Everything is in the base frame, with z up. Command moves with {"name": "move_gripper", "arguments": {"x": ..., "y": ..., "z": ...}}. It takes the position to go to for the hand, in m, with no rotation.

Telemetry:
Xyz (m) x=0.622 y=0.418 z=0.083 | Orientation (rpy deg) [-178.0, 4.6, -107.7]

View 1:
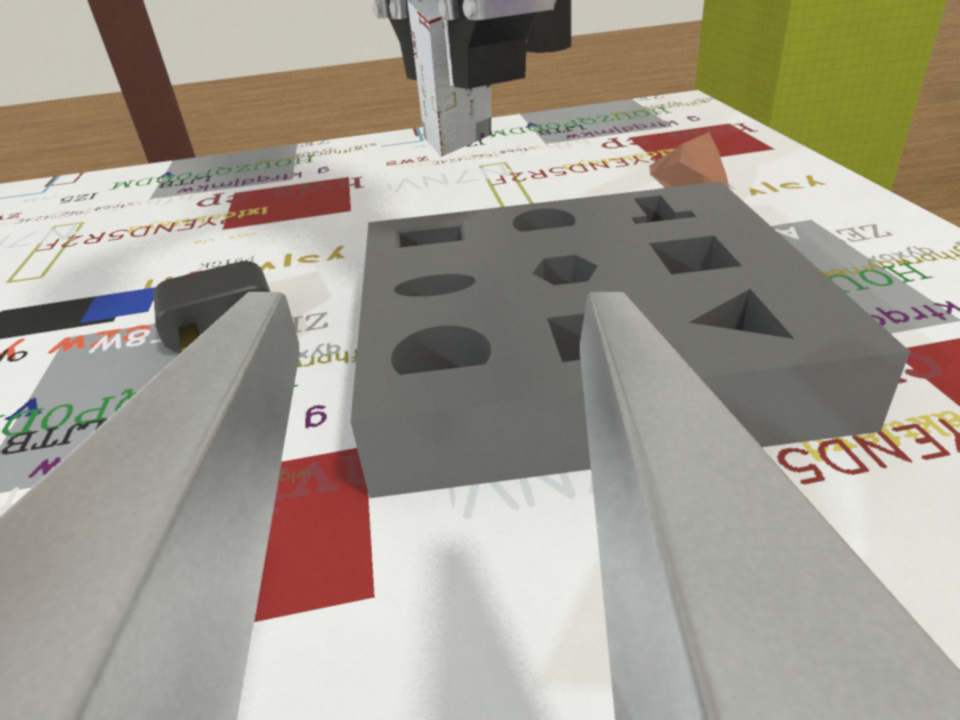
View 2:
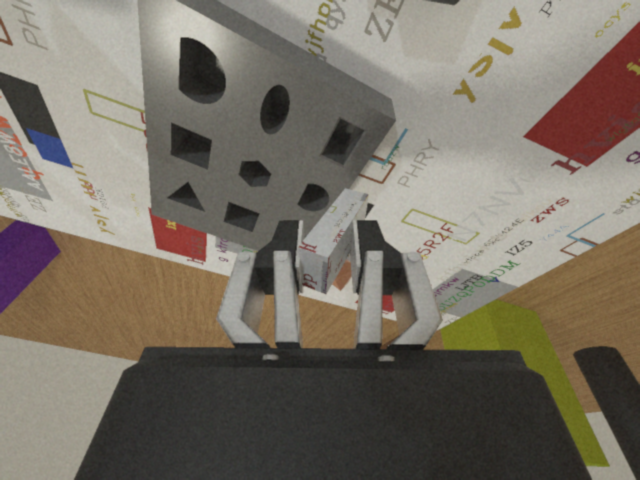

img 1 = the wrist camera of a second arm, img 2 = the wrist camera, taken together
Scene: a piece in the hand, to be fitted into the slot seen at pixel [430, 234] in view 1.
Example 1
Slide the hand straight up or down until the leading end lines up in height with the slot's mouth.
{"name": "move_gripper", "arguments": {"x": 0.622, "y": 0.418, "z": 0.052}}

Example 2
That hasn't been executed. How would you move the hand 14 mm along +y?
{"name": "move_gripper", "arguments": {"x": 0.622, "y": 0.432, "z": 0.083}}
